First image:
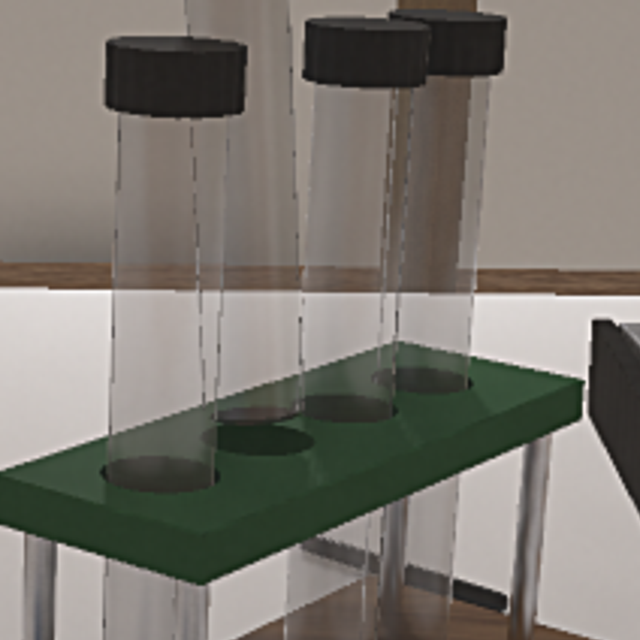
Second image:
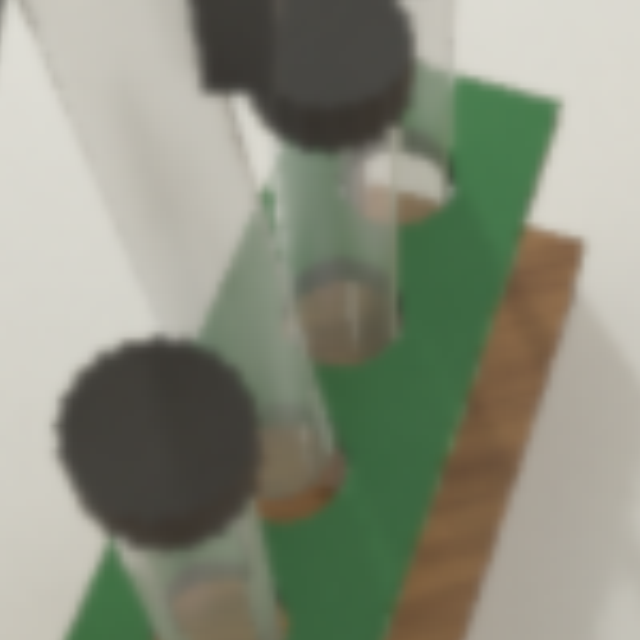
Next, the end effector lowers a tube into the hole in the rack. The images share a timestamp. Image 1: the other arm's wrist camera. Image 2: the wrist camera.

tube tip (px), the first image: (254, 415)
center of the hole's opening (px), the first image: (257, 439)
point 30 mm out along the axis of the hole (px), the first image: (267, 252)
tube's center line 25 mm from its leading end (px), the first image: (247, 257)
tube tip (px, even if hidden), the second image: (275, 449)
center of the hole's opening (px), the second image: (282, 460)
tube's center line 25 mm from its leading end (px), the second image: (241, 359)
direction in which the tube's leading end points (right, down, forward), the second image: [0.11, 0.64, 0.76]
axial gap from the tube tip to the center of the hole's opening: 4 mm
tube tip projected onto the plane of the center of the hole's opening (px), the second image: (277, 460)
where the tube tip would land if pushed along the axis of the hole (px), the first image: (252, 438)
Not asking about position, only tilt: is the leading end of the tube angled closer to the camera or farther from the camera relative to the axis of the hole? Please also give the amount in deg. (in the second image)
4 degrees closer
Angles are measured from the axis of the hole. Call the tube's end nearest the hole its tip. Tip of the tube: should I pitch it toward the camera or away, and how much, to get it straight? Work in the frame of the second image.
Away, 4°
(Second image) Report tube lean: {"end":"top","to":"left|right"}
{"end":"top","to":"left"}
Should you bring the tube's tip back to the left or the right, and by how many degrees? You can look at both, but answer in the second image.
The left, 6°
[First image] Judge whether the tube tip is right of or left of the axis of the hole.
left
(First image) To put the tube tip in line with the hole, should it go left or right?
right
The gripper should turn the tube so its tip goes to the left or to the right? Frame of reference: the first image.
So the tip goes to the left.
